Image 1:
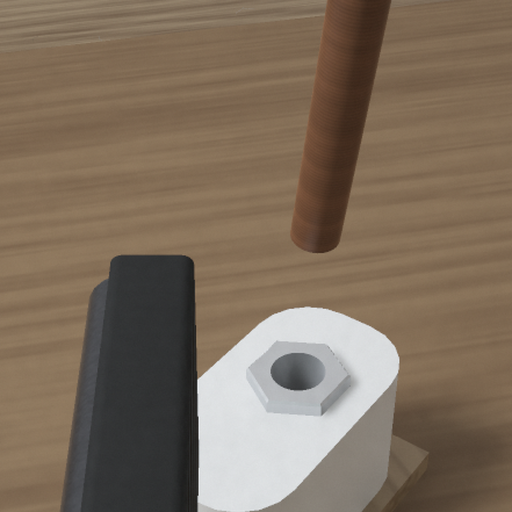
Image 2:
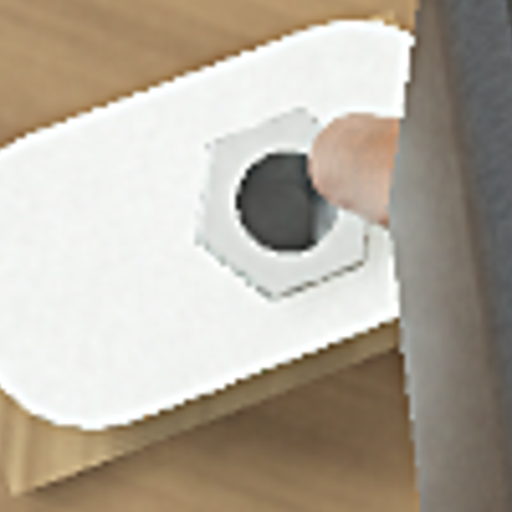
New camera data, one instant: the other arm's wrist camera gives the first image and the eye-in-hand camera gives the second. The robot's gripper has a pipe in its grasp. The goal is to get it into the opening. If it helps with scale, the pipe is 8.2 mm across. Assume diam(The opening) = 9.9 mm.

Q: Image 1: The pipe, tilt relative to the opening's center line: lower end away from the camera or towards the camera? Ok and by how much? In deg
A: 8 degrees away
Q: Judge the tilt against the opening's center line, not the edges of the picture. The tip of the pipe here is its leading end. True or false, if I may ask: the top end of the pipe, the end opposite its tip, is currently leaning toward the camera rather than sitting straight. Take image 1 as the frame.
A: True
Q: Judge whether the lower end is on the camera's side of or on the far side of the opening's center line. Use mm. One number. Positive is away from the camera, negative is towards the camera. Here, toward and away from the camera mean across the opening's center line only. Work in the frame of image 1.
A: 2
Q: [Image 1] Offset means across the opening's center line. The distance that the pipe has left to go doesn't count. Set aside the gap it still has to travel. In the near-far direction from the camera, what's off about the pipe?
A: It's too far from the camera.
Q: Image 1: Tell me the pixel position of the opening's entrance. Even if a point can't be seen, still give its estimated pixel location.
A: [298, 371]
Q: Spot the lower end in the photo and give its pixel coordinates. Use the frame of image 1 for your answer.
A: [315, 235]
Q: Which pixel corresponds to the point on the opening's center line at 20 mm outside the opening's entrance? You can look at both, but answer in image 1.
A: [299, 284]
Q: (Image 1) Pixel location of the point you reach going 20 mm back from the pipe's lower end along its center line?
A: [333, 136]
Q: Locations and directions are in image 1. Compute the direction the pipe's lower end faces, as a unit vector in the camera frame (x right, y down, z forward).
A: [-0.06, 0.63, 0.77]
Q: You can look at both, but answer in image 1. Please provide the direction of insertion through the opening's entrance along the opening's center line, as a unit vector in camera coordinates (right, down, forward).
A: [0.04, 0.73, 0.68]
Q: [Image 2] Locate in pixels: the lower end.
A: [358, 162]
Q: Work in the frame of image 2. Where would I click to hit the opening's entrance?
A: [287, 202]
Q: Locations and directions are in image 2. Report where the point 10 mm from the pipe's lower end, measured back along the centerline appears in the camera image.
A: [377, 167]
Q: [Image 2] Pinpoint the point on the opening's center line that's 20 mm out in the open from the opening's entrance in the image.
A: [311, 175]
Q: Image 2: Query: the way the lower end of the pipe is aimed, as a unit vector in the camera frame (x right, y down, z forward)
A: [-0.03, 0.01, 1.00]
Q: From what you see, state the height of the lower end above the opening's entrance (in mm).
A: 29
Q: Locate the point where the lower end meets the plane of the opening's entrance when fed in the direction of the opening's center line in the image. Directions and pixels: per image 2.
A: [318, 203]
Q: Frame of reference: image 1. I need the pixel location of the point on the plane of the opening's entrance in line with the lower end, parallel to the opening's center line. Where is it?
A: [311, 365]
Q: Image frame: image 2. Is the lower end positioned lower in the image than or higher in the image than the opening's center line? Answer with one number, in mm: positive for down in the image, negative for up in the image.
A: 0
